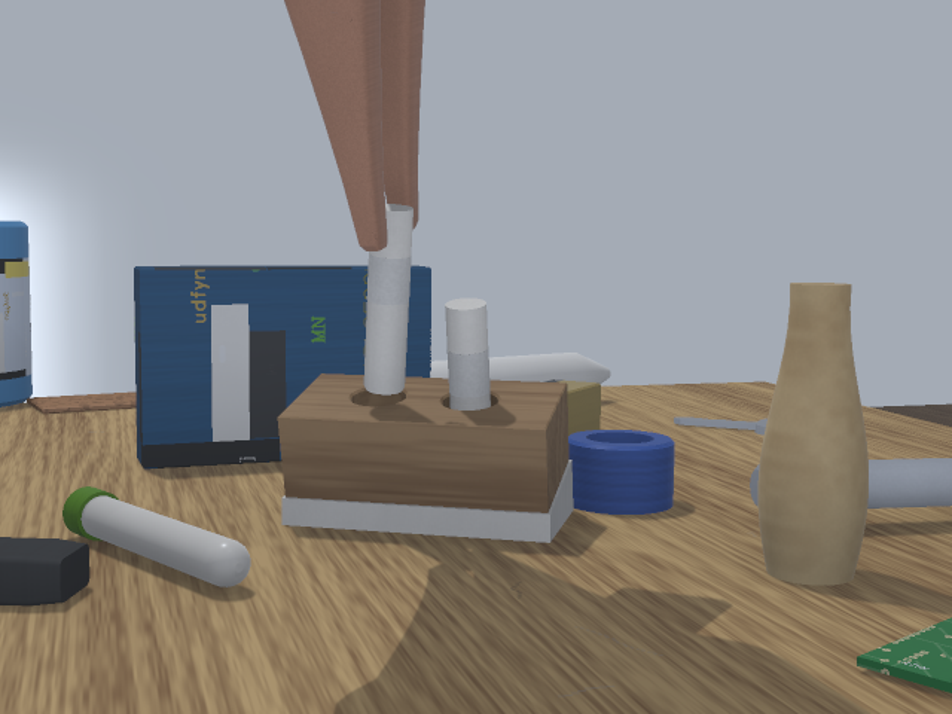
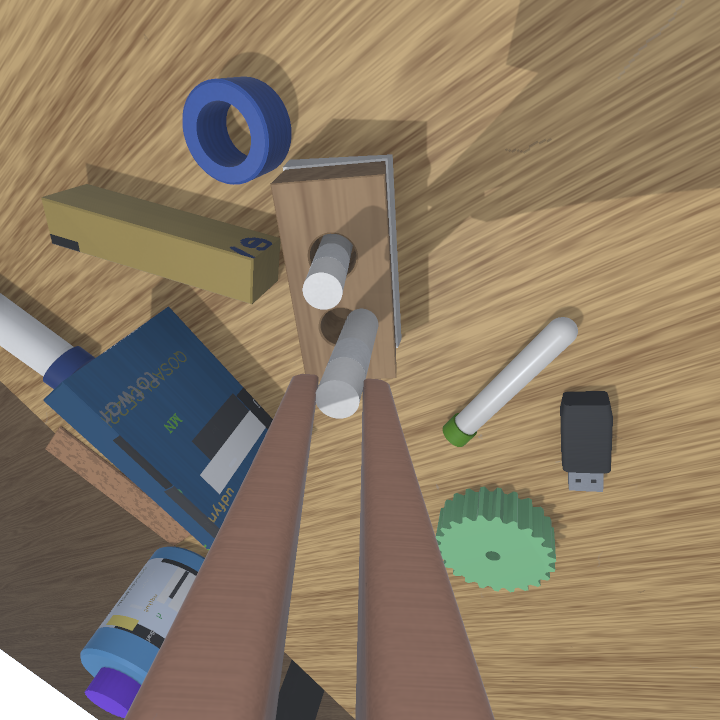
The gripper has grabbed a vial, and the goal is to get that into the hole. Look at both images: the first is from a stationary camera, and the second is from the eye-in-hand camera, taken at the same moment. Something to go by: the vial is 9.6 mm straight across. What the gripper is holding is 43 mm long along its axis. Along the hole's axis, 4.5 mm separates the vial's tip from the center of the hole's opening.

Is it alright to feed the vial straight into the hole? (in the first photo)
No. Tilt the vial's tail end 6 degrees left and 2 degrees closer to the camera, pivoting on its leading end. Move the vial 1.4 mm left and 7.8 mm farther from the camera. Then slide it straight in.
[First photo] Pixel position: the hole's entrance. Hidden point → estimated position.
(378, 395)
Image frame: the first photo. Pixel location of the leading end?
(384, 389)
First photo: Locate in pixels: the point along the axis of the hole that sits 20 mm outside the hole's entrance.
(373, 316)
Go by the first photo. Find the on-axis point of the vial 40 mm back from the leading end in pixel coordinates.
(391, 219)
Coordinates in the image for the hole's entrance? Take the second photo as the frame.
(341, 328)
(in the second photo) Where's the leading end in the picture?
(362, 322)
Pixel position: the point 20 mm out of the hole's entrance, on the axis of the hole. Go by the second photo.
(335, 362)
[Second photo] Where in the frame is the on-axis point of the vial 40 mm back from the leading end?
(339, 393)
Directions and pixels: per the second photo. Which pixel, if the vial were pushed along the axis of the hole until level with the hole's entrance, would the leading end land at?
(363, 315)
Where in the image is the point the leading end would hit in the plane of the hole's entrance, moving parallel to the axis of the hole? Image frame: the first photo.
(385, 406)
